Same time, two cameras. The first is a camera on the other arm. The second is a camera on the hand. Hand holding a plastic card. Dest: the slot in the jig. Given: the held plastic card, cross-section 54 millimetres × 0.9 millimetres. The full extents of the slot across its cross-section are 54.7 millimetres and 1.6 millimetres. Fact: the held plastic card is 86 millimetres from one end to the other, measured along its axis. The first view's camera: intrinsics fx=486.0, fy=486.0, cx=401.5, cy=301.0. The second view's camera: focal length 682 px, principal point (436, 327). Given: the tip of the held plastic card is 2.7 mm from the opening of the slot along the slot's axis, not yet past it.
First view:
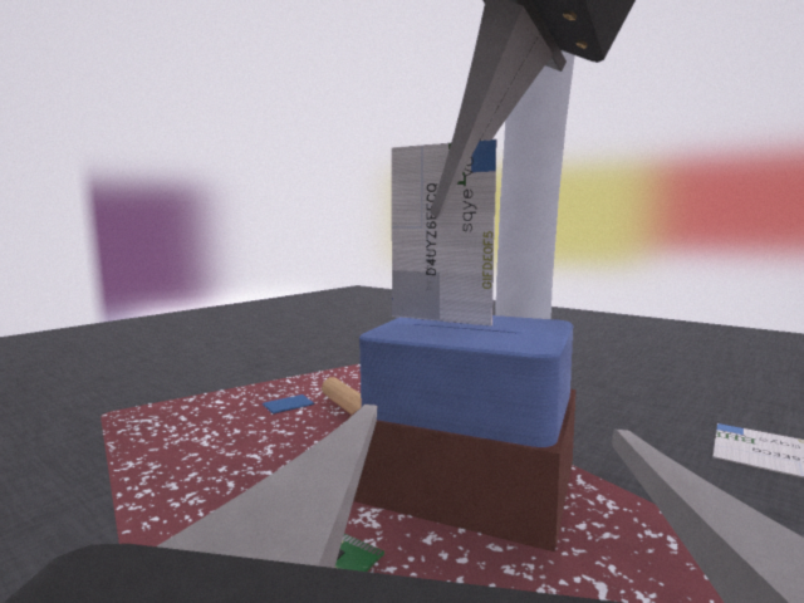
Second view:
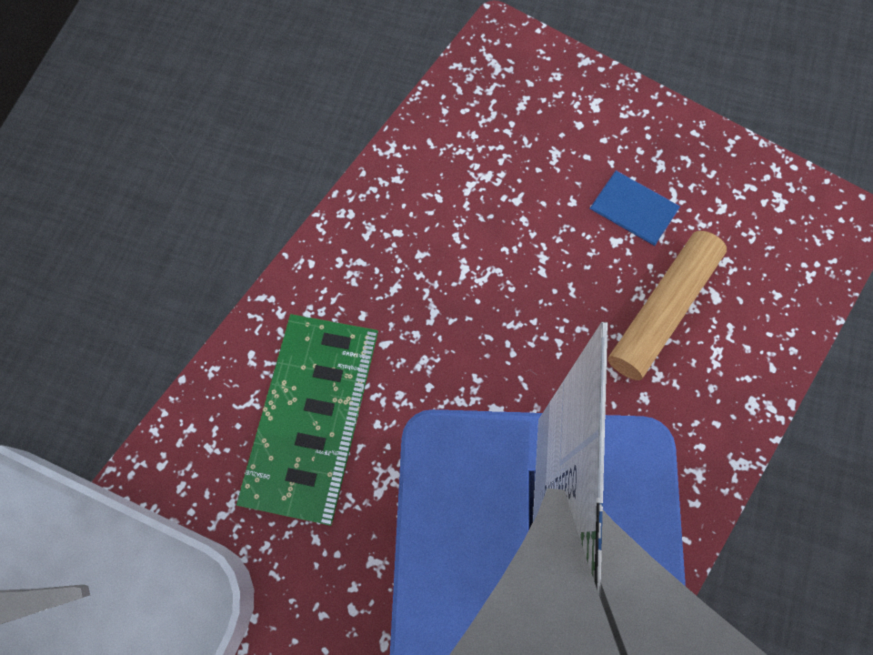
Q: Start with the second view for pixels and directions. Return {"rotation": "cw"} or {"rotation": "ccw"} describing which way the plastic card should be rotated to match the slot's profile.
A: {"rotation": "ccw"}

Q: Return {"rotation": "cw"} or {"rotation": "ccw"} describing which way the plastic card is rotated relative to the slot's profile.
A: {"rotation": "cw"}

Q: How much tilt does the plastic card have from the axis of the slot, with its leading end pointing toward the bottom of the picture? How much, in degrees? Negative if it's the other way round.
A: 0

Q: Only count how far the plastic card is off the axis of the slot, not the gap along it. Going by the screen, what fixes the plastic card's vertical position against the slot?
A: Bring it lower

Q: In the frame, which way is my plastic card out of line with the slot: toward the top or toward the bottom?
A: top

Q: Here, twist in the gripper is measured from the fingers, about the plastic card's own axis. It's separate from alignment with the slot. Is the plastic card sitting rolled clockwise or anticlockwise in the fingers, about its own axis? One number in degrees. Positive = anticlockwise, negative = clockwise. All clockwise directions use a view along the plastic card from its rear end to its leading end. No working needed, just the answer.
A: 0

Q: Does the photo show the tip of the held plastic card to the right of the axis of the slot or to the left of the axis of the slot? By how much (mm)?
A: 0.8 mm right
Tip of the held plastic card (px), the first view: (439, 321)
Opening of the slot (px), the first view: (465, 328)
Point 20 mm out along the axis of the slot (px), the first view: (466, 288)
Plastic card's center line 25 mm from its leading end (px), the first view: (440, 271)
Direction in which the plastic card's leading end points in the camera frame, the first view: [0.00, 0.99, 0.16]
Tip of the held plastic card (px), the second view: (534, 522)
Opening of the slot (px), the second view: (532, 577)
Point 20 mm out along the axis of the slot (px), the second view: (541, 581)
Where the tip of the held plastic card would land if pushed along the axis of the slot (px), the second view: (533, 522)
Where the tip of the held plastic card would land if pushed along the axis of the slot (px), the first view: (439, 326)

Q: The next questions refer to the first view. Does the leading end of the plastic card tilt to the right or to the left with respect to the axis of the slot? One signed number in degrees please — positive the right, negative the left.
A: 0
